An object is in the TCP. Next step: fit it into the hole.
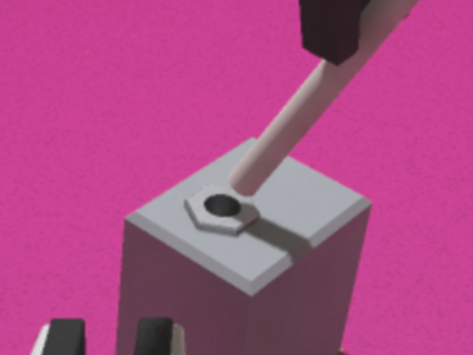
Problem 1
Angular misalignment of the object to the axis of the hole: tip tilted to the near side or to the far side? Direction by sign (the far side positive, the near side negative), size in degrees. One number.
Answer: +5.4
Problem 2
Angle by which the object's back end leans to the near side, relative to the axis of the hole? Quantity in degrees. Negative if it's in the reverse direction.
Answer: +5.4
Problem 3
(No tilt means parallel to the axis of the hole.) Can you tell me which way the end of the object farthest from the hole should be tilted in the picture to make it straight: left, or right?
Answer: Left
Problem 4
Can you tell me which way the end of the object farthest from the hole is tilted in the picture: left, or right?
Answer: Right
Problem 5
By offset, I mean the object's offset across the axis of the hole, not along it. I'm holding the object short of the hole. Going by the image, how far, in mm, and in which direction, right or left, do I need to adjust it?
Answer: 3.2 mm, left
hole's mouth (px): (222, 205)
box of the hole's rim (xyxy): [203, 194, 241, 217]
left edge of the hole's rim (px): (203, 203)
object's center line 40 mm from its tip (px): (361, 40)
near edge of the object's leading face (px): (239, 194)
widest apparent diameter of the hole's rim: 38 px
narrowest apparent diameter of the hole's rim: 23 px
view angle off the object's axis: 53.2 deg
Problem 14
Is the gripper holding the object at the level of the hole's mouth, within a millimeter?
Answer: no
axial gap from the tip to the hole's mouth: 5.4 mm
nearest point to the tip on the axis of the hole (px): (225, 183)
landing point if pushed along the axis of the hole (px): (238, 206)
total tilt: 25.6 deg
